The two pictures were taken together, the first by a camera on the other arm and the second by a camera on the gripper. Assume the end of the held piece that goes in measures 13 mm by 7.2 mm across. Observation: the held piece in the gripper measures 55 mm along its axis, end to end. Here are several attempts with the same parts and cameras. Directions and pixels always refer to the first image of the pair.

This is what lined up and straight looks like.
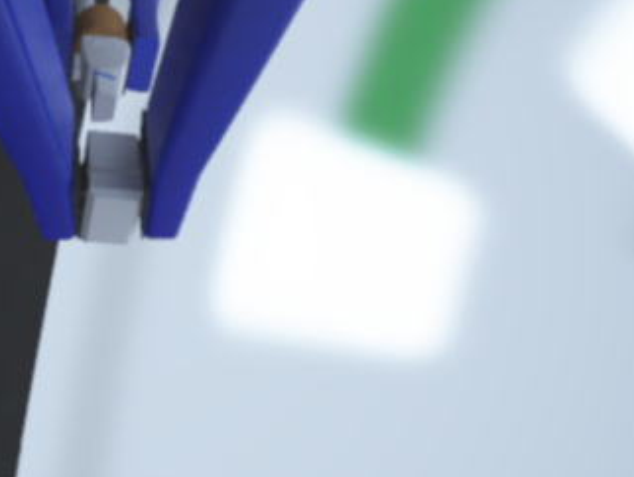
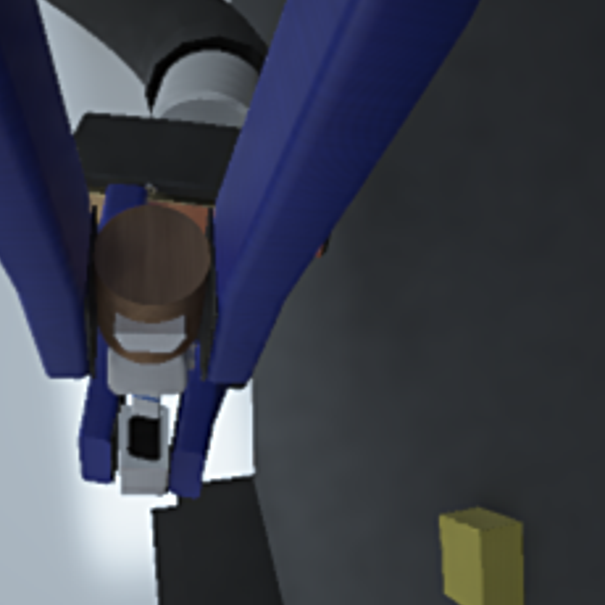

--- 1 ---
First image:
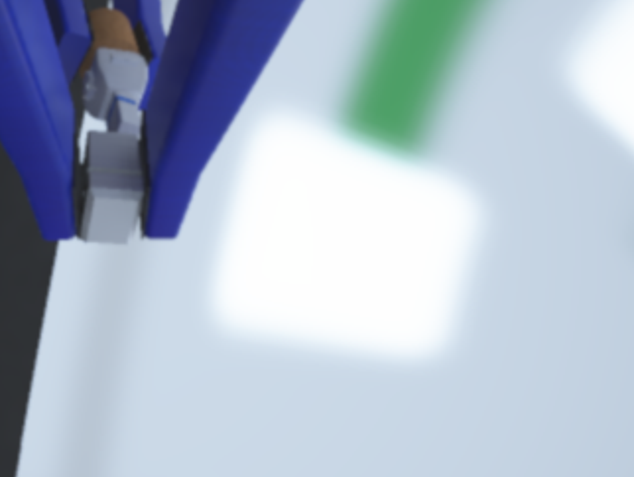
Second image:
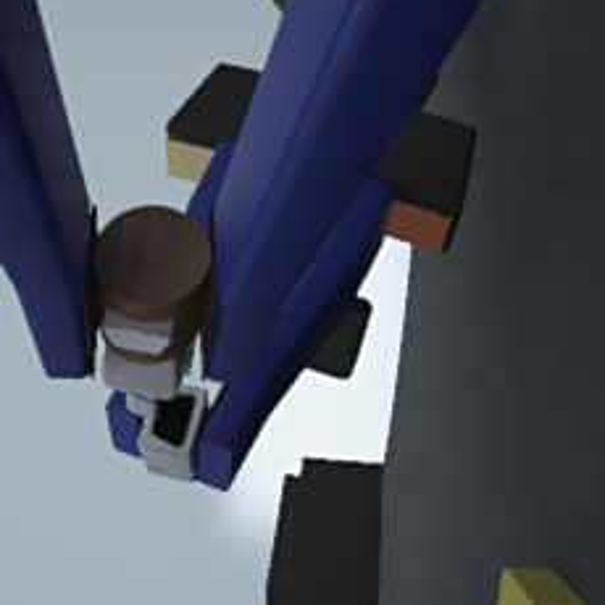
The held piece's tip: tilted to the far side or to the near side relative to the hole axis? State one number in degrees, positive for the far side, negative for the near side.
7
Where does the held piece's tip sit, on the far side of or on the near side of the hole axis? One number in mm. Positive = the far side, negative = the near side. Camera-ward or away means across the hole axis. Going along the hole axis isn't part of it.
1.1
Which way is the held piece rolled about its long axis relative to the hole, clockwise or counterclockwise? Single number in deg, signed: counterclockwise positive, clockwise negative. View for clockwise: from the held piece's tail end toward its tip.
5
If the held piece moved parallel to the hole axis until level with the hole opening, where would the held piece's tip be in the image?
[129, 159]

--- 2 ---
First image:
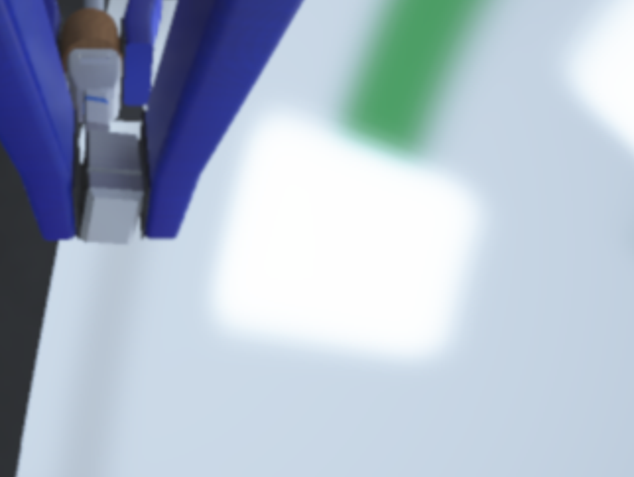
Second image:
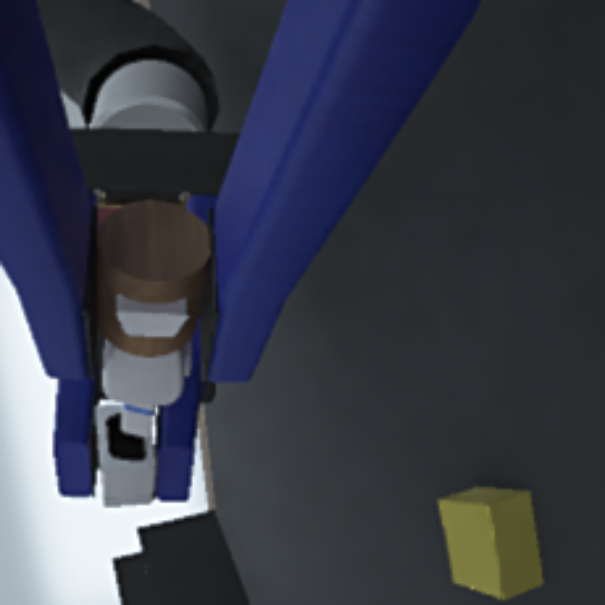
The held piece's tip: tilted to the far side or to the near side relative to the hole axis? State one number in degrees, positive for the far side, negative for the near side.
5
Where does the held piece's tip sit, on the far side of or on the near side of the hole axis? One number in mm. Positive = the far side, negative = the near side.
-1.2
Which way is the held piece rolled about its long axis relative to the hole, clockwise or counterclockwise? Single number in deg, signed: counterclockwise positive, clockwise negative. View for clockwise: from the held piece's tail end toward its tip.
-7
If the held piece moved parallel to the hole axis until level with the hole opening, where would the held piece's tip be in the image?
[98, 155]

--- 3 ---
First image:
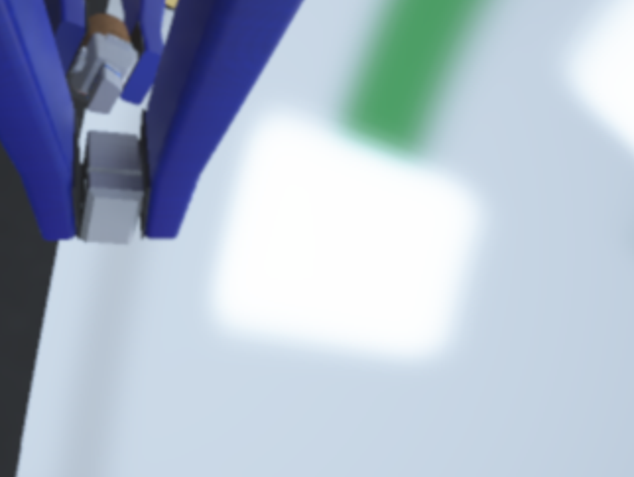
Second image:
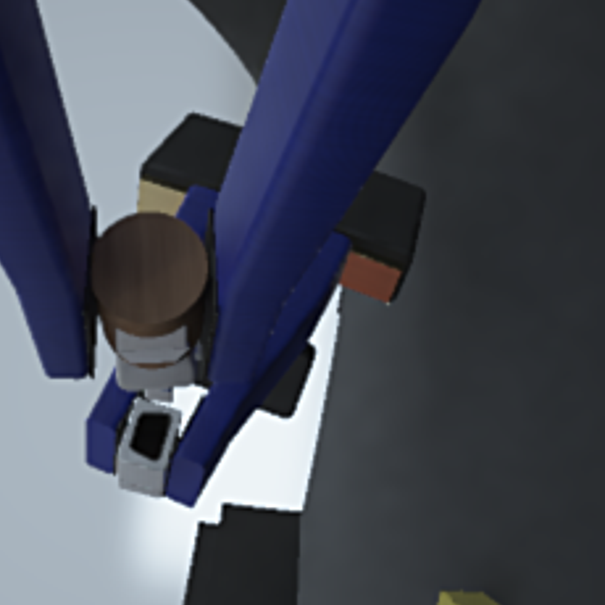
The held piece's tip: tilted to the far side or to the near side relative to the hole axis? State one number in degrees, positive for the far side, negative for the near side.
-9
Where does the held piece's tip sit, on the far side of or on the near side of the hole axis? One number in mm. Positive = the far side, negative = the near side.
-4.2
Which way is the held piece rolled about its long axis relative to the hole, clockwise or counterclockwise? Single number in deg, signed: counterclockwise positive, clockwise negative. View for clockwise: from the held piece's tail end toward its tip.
18
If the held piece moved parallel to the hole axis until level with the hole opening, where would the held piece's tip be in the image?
[108, 147]

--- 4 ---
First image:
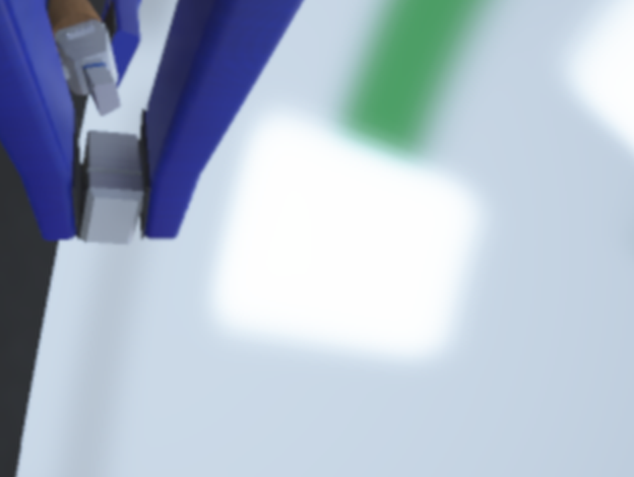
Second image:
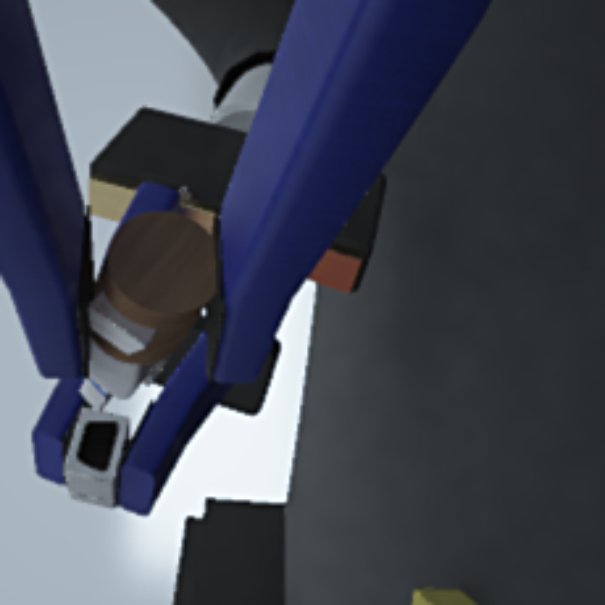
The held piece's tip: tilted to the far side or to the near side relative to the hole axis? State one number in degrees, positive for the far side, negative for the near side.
3
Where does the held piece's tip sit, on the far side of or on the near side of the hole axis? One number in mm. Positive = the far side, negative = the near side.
-7.1
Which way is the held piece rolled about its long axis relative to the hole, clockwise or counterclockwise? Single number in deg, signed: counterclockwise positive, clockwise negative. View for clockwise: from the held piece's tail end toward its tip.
-20
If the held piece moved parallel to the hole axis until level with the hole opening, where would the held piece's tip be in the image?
[110, 138]

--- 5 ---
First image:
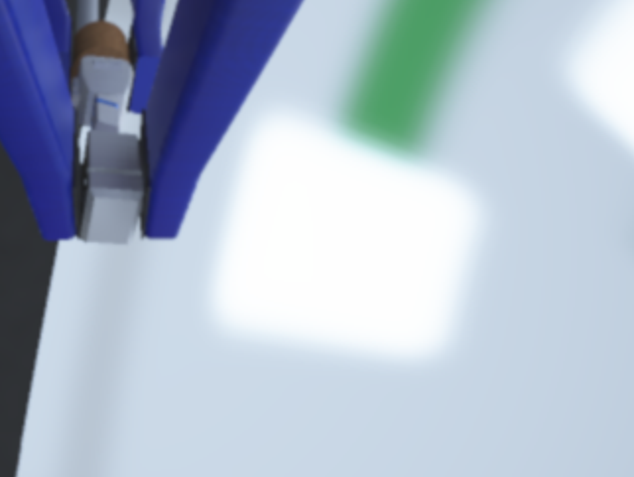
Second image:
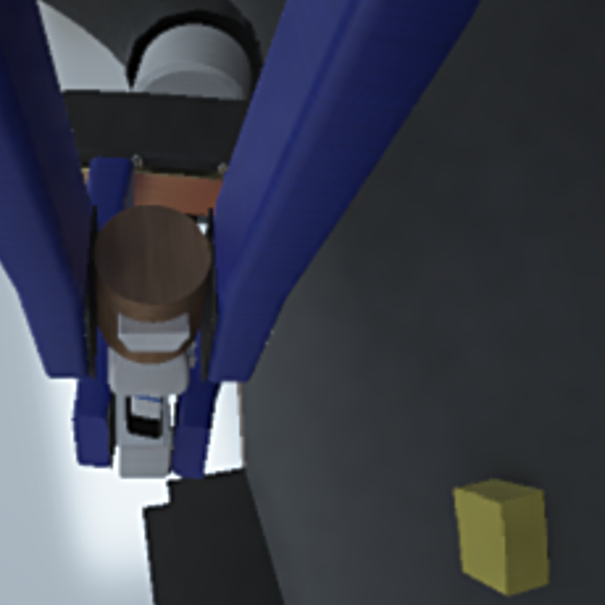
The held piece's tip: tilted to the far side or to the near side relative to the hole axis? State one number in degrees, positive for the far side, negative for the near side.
0
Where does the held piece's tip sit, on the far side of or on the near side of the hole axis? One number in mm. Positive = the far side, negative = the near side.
-0.1
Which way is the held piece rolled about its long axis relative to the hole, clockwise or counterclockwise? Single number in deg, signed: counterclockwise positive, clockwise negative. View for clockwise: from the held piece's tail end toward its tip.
0
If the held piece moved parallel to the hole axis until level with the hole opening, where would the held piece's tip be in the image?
[106, 158]
